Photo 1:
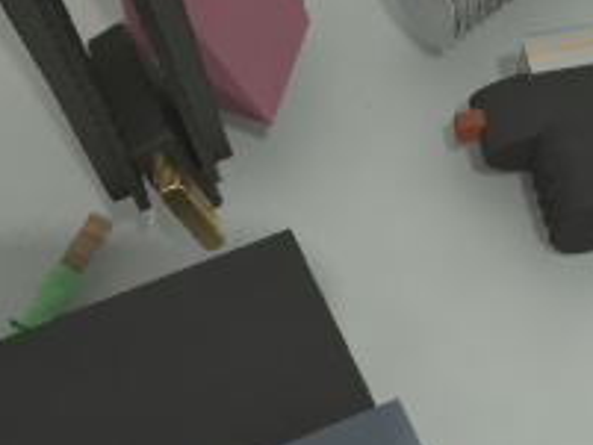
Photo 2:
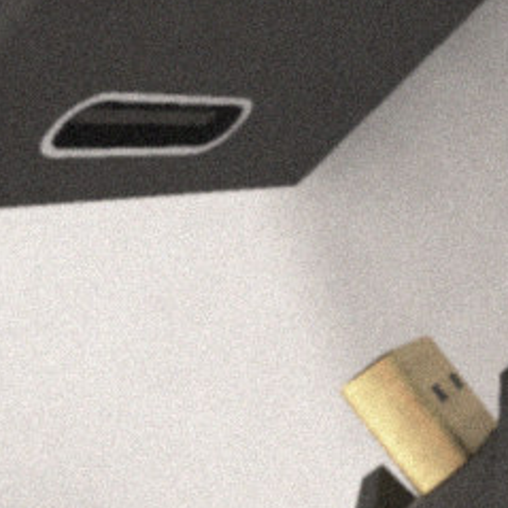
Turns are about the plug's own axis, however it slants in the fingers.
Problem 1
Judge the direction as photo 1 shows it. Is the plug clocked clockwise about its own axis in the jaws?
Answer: no
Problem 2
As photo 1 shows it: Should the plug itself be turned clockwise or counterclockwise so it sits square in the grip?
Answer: clockwise
